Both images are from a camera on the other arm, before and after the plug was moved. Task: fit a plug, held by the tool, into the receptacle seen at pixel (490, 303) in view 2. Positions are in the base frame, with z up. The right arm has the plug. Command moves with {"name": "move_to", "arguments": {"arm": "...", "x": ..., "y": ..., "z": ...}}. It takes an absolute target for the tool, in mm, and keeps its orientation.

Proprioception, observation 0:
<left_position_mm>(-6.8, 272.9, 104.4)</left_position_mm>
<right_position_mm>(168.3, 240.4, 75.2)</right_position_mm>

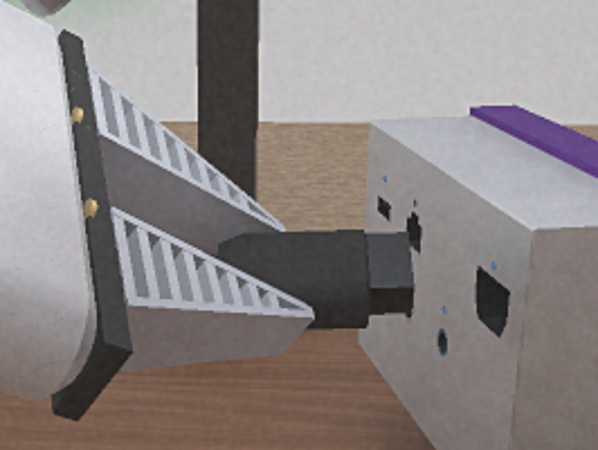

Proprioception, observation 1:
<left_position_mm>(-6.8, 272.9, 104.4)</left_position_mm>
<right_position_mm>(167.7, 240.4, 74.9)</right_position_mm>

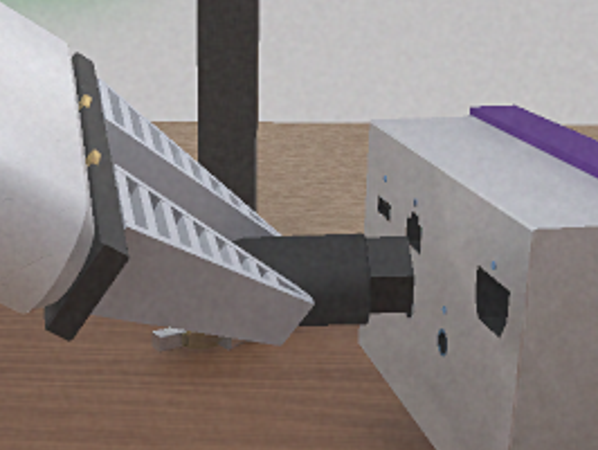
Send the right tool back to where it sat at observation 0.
{"name": "move_to", "arguments": {"arm": "right", "x": 168.3, "y": 240.4, "z": 75.2}}
